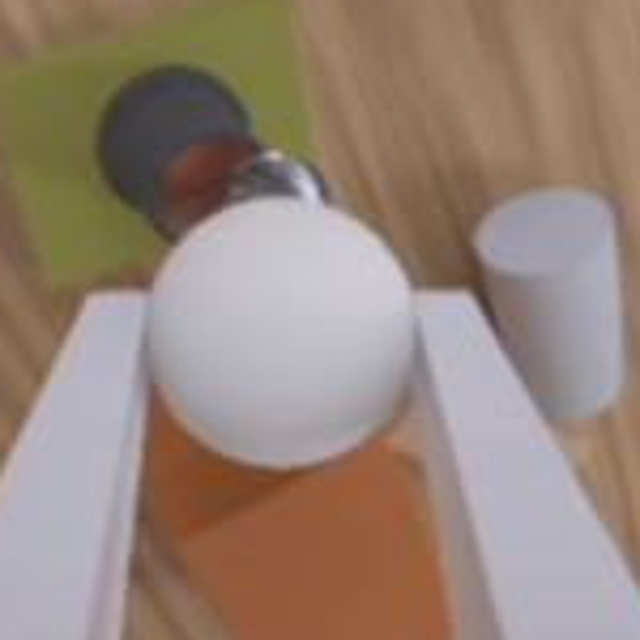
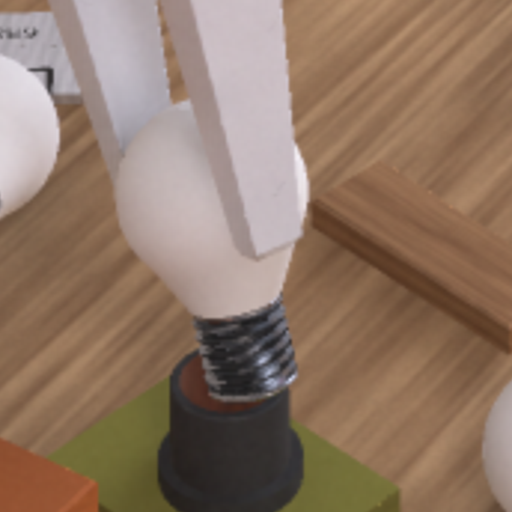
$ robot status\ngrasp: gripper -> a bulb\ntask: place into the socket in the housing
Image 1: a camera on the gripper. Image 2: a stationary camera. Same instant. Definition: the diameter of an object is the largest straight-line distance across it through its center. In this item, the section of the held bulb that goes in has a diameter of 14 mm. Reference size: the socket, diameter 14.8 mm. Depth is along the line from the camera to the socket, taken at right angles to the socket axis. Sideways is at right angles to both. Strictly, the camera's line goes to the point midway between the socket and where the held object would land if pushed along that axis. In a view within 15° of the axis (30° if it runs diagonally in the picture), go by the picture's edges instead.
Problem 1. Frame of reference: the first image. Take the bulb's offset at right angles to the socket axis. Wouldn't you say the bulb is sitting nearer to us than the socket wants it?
No

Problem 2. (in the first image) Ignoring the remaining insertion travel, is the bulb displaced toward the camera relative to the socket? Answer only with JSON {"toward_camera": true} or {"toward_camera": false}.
{"toward_camera": false}

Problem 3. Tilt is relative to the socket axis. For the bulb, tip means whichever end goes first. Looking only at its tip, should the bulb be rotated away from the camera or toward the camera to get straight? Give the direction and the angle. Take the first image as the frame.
Toward the camera, 12°

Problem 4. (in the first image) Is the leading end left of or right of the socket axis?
right

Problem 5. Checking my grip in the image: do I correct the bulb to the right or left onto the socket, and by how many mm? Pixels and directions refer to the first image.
Left, 6 mm

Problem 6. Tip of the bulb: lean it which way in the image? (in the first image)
Left

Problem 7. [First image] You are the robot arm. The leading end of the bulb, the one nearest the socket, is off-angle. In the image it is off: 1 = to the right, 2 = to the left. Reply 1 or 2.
1

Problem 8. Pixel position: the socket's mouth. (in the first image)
(211, 192)

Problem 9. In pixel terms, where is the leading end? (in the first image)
(276, 199)

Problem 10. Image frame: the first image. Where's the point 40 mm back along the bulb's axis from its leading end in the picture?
(282, 383)

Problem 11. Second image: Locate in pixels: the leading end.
(253, 383)

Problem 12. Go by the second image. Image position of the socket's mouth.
(229, 379)

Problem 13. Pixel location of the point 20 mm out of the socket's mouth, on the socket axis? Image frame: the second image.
(227, 275)

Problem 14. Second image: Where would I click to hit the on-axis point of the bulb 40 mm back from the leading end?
(199, 135)

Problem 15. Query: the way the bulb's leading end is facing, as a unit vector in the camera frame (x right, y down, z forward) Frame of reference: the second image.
[0.17, 0.95, 0.25]

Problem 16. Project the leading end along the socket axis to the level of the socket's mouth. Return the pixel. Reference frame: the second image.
(254, 405)

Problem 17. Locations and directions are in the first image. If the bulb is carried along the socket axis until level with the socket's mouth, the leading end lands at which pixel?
(264, 186)

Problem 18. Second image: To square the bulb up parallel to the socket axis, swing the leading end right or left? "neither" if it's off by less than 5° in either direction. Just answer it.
left

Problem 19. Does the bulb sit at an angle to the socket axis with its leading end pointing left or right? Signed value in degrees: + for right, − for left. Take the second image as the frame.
11

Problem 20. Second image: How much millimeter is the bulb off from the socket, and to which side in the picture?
4 mm to the right

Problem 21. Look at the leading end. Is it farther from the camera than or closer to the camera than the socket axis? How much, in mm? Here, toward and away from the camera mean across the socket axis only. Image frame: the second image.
closer, 6 mm
